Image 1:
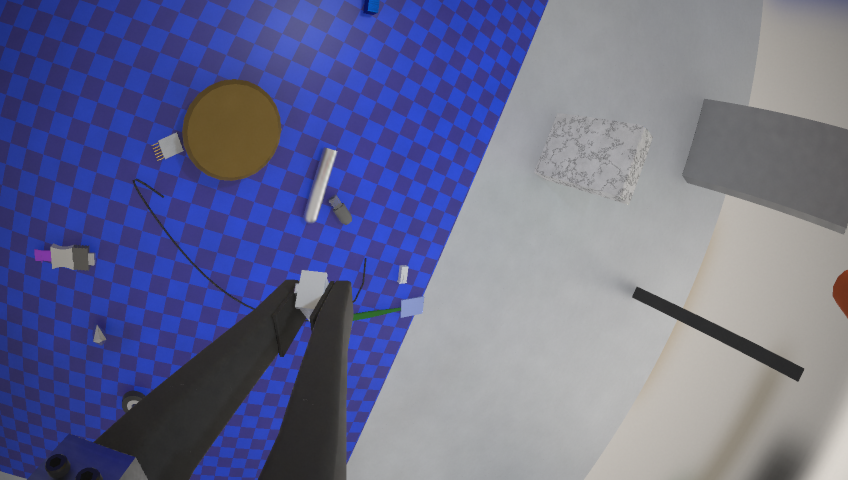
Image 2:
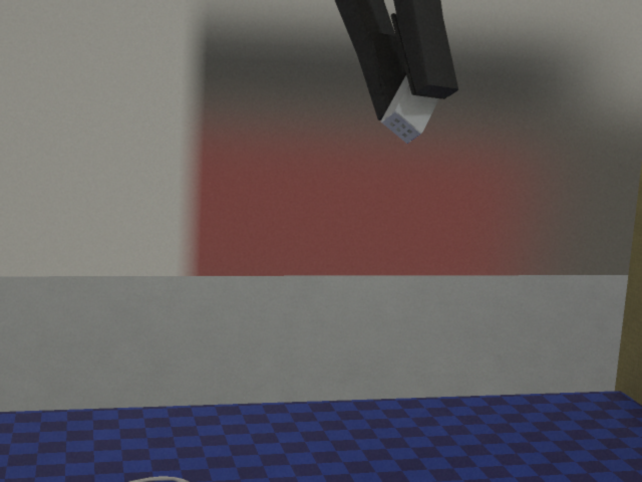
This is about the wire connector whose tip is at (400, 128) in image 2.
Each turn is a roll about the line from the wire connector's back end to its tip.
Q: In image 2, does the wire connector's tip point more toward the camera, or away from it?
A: toward
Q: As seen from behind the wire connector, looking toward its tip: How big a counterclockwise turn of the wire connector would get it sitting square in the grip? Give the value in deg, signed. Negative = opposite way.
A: +4
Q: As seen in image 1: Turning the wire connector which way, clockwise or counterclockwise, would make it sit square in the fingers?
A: counterclockwise
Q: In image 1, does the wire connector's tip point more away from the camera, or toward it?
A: away
